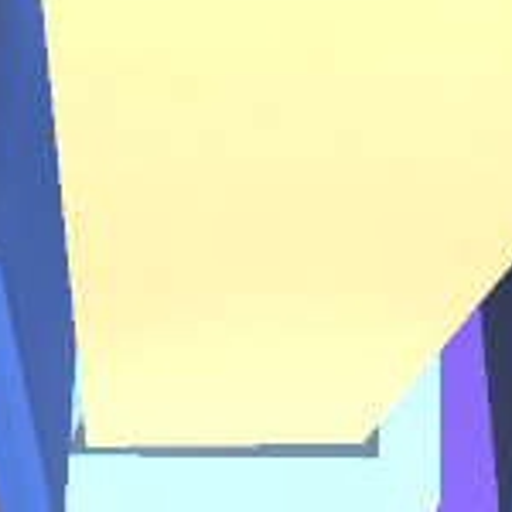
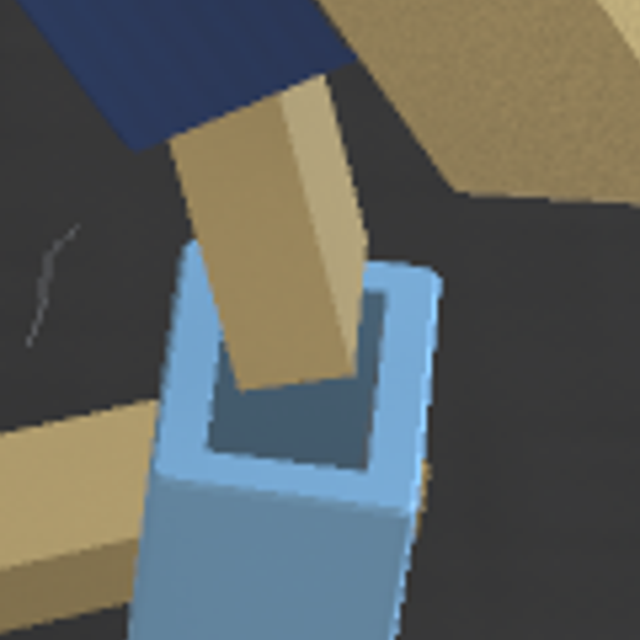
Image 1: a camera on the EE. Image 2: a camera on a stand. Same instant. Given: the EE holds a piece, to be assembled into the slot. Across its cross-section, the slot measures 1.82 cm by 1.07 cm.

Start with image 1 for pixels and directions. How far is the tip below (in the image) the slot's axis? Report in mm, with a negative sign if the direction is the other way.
0.0
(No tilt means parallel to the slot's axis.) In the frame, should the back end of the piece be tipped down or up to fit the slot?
down
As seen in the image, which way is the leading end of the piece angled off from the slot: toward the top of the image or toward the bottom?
bottom
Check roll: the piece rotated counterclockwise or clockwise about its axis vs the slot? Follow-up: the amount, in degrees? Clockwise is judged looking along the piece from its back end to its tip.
counterclockwise, 1°
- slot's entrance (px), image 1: (221,360)
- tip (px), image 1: (224,373)
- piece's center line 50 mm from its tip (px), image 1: (299,118)
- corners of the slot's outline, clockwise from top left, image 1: (66,263), (378,265), (379,458), (62,455)
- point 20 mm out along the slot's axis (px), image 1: (209,433)
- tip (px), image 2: (304,317)
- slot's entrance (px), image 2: (297,370)
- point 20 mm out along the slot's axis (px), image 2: (331,138)
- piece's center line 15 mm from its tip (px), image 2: (254,132)
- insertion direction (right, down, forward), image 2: [0.01, 0.72, 0.70]
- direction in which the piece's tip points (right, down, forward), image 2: [0.31, 0.77, 0.56]
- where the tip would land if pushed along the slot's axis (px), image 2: (297,367)
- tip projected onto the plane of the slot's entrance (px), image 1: (226,359)
